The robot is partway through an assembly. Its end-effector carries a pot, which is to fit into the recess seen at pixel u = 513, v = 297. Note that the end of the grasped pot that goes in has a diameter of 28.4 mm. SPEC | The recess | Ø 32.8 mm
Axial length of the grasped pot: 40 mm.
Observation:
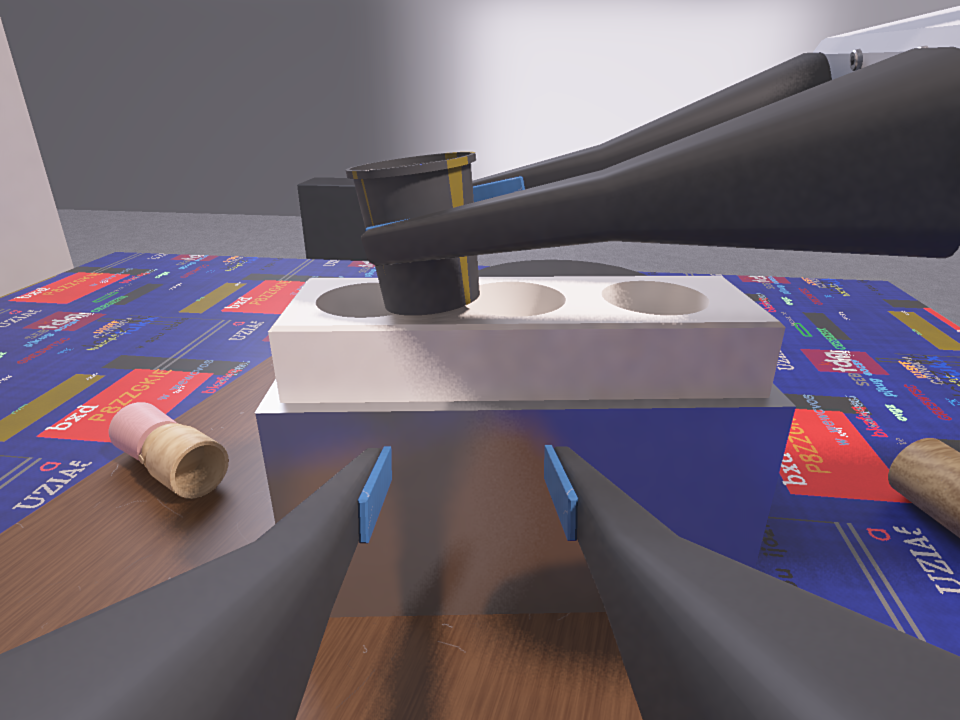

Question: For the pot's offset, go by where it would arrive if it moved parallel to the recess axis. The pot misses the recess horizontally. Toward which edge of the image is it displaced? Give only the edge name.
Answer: left

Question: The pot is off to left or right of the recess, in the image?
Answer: Left

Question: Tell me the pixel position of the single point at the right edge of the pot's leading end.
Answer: [479, 293]

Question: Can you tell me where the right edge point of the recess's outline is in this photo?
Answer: [565, 297]

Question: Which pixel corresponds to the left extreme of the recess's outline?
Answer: [460, 297]

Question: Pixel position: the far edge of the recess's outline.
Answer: [510, 281]

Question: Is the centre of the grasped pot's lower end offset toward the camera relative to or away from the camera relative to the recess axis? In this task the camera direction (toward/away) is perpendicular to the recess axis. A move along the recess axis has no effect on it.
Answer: toward

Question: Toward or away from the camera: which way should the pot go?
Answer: Away from the camera

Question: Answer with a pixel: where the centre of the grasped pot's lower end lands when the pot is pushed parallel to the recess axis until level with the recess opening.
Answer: [432, 306]

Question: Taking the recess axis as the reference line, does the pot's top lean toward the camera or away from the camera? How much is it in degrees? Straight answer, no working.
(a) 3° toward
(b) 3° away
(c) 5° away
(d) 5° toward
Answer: b

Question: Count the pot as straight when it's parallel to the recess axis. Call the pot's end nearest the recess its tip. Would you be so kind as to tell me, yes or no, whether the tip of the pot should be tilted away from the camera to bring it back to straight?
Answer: Yes

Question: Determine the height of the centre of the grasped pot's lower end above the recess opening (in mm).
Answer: 2.1 mm

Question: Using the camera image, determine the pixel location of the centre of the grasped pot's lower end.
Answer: [432, 299]

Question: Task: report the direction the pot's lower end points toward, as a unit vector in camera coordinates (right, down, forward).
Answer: [0.12, 0.92, 0.38]

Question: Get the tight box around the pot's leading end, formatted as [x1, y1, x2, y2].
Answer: [385, 285, 479, 315]

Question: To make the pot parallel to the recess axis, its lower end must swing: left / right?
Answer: left

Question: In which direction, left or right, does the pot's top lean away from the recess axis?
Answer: left

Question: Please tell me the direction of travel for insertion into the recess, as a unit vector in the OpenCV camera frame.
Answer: [0.00, 0.90, 0.43]
